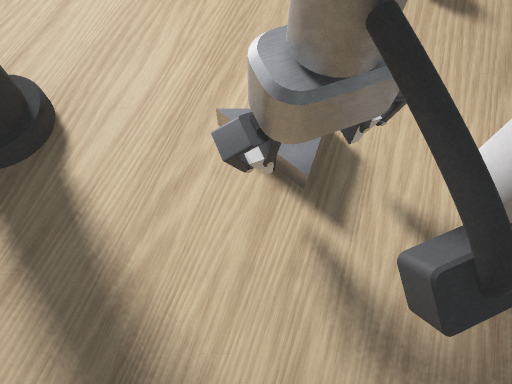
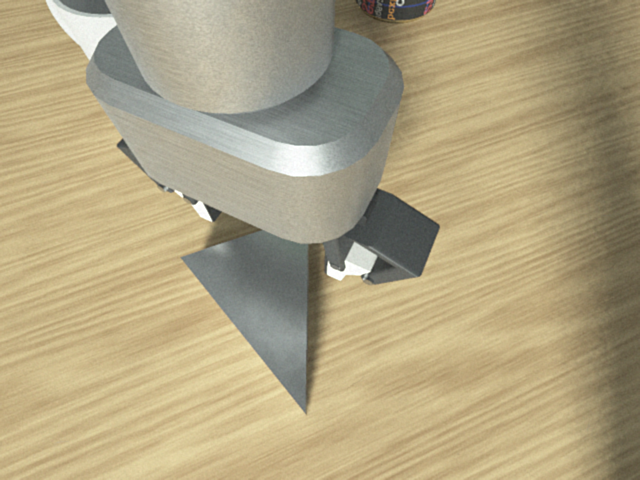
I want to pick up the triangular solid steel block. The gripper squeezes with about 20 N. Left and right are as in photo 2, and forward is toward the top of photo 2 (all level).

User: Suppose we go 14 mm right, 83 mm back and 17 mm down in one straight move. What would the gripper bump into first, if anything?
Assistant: The triangular solid steel block
